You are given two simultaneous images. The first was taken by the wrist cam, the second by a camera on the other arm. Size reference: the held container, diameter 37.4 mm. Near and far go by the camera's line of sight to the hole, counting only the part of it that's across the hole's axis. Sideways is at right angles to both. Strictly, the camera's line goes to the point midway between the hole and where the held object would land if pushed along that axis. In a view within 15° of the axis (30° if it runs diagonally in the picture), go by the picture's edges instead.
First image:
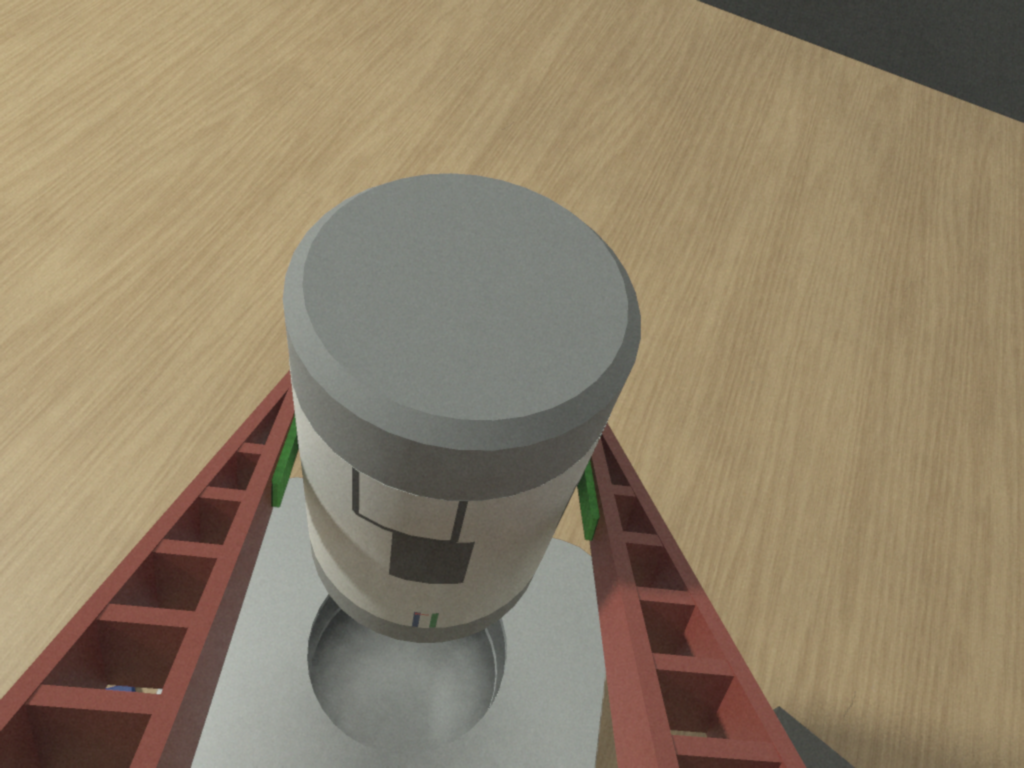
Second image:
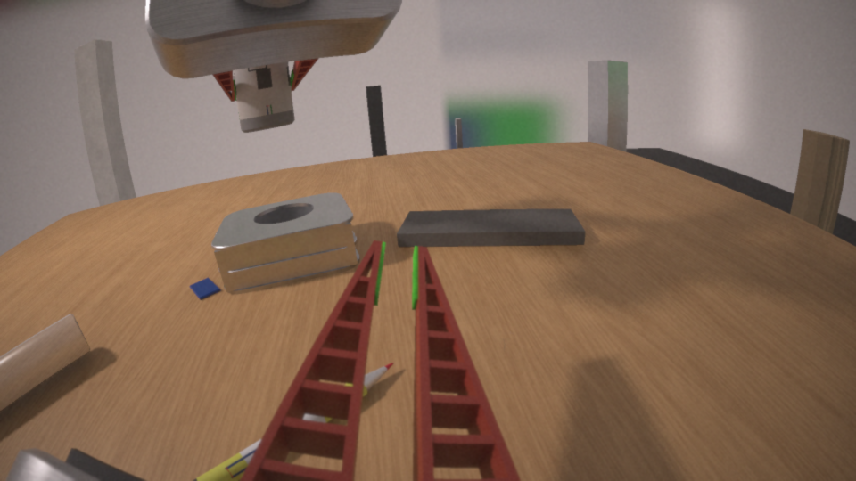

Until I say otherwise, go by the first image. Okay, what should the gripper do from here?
It's lined up and straight, so guide it straight in.
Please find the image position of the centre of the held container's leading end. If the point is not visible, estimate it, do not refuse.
(427, 532)
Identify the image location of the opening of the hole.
(409, 646)
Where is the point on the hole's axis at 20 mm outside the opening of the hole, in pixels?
(414, 616)
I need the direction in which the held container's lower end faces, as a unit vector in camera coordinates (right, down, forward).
[-0.16, 0.57, 0.81]
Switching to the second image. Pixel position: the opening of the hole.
(283, 212)
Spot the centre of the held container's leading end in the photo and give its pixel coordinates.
(268, 127)
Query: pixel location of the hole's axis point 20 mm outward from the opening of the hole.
(278, 185)
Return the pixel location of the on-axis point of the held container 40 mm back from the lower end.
(261, 69)
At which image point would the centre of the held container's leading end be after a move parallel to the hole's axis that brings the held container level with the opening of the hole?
(283, 213)
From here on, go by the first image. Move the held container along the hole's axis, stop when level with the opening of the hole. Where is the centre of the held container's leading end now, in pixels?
(407, 646)
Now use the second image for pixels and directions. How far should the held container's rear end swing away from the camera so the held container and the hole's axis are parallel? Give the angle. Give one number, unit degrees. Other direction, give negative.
0
